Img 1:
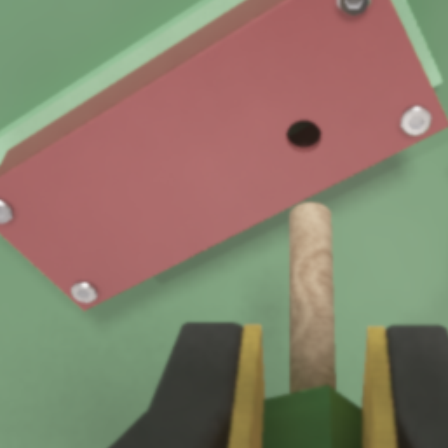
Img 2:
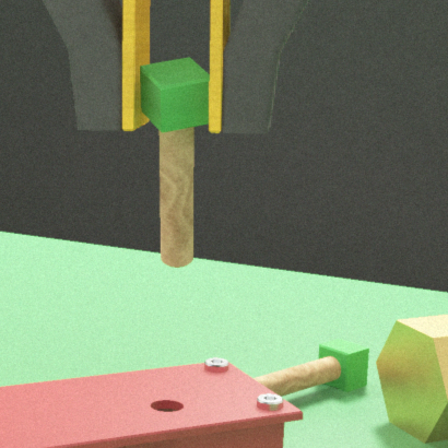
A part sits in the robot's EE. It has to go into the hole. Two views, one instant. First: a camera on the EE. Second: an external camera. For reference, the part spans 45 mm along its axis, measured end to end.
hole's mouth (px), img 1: x=303, y=136
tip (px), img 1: x=310, y=213
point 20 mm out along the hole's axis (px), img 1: x=305, y=190
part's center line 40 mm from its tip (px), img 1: x=313, y=437
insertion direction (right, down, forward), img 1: [-0.03, -0.71, 0.70]
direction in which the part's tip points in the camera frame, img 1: [-0.02, -0.90, 0.43]
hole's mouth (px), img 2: x=167, y=405
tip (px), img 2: x=177, y=260
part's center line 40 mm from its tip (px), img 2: x=176, y=93
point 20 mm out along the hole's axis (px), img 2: x=170, y=318
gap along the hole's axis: 32.2 mm
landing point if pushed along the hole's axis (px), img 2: x=171, y=400
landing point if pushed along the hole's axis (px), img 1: x=306, y=121

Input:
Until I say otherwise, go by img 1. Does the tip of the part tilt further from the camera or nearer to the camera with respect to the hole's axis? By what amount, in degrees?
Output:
nearer, 19°

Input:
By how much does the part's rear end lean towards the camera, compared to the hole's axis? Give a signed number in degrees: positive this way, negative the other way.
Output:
-19

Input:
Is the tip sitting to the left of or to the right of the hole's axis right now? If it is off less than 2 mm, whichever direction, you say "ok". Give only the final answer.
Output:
ok

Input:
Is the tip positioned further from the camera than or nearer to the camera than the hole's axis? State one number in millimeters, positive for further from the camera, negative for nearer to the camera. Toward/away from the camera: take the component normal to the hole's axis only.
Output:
-3.4

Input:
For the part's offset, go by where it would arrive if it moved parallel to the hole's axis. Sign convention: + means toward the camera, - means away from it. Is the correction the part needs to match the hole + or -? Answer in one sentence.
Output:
The correction is -.

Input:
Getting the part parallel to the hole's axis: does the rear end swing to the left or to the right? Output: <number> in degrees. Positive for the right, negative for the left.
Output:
+1
